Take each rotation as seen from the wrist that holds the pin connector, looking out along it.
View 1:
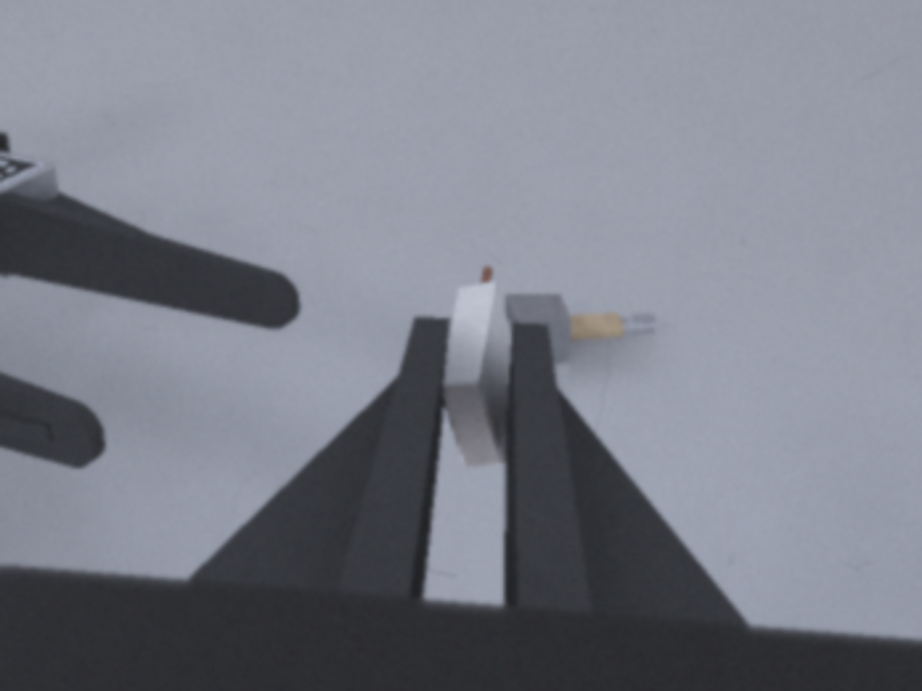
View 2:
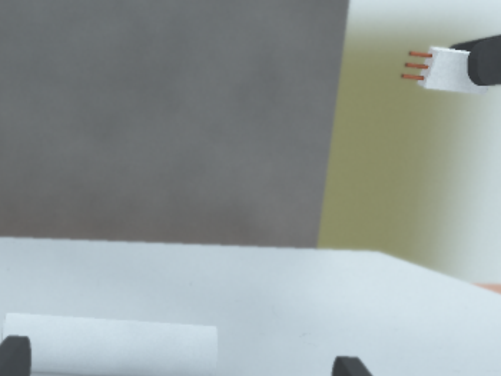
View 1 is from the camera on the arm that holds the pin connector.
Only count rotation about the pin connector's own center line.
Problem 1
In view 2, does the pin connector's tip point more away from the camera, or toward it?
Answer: Toward
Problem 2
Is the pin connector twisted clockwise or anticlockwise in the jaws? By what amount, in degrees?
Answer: 17.7° anticlockwise
